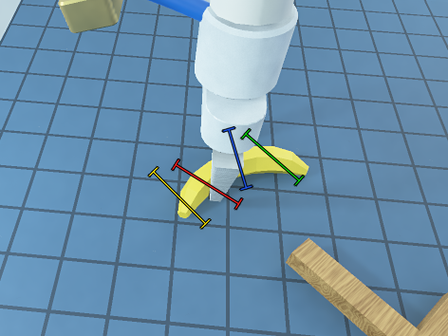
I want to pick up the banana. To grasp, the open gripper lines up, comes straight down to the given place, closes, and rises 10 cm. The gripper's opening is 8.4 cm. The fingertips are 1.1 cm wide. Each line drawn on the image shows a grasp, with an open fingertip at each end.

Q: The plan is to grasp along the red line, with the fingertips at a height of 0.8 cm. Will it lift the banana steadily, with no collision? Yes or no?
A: Yes
